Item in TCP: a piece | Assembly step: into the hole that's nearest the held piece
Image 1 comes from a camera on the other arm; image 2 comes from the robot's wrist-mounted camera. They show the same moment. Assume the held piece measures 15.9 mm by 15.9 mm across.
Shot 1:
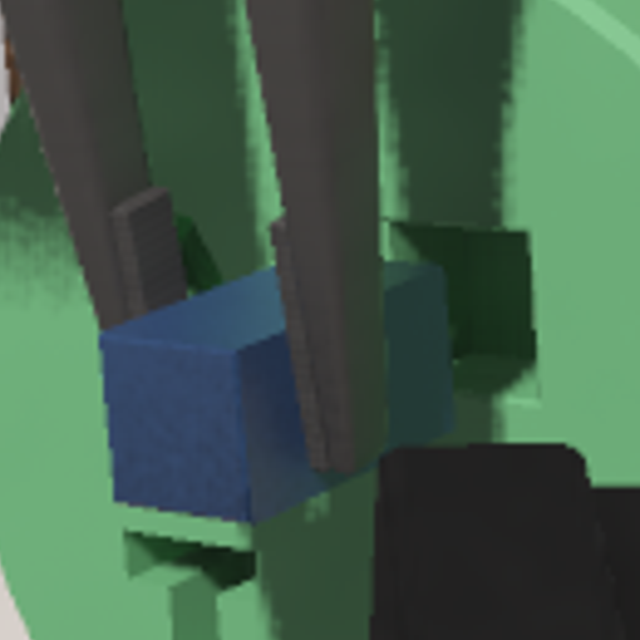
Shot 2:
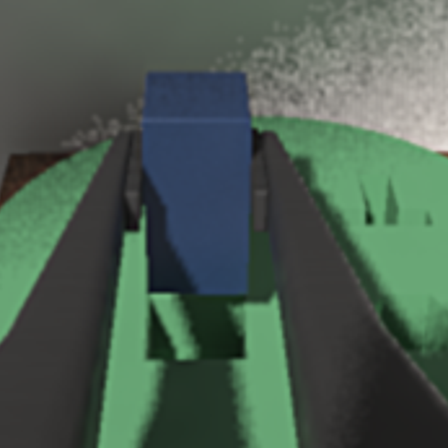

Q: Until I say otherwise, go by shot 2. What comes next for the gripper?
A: It's lined up and straight, so guide it straight in.
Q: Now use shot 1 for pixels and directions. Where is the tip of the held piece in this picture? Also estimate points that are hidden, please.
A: (383, 339)
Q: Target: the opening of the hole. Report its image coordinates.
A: (460, 311)
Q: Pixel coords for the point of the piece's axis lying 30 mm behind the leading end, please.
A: (184, 424)
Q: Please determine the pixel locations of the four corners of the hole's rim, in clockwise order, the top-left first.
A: (385, 222), (526, 234), (537, 401), (397, 384)
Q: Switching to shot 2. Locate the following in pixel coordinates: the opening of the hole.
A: (196, 323)
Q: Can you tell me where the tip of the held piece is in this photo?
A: (196, 265)
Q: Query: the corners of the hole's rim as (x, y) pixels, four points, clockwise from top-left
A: (149, 293), (243, 292), (247, 357), (146, 358)
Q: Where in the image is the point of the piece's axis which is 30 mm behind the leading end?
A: (196, 104)
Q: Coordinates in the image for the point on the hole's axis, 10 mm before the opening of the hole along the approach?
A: (196, 277)
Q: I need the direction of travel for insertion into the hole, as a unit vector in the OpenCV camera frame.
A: [-0.01, 0.88, 0.48]
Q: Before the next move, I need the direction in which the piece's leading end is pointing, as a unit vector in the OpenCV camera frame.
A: [-0.01, 0.88, 0.47]
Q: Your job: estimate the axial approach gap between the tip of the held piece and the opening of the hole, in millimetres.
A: 13 mm
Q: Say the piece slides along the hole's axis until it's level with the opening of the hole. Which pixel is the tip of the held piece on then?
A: (197, 325)
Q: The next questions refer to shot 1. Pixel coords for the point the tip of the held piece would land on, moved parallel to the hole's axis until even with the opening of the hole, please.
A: (459, 307)
